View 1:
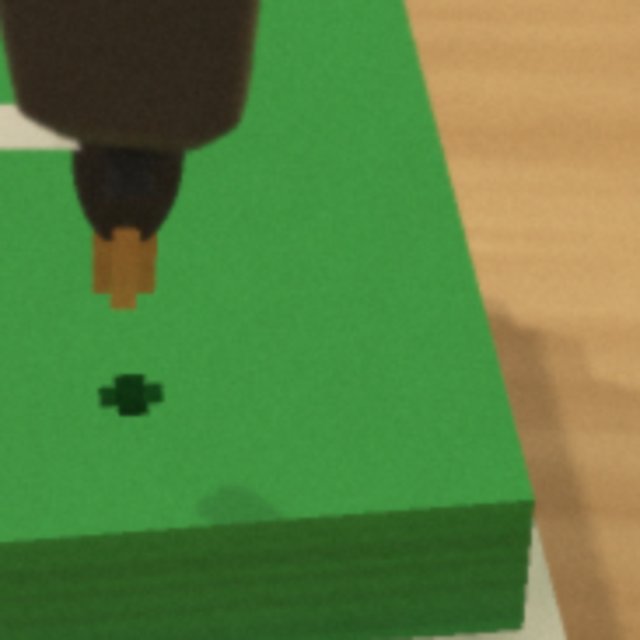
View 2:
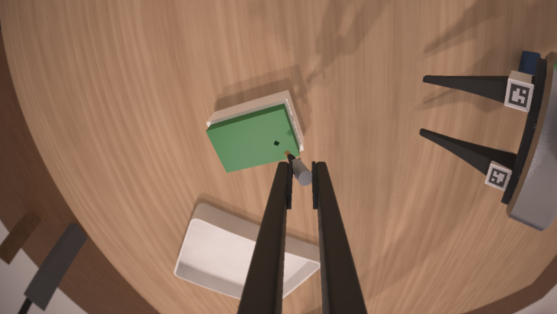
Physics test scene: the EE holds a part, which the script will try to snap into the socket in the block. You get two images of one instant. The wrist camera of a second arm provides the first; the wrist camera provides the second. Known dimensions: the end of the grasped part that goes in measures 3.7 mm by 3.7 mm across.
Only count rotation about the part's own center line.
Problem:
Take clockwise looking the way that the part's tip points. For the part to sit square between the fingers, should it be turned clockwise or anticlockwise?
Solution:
clockwise
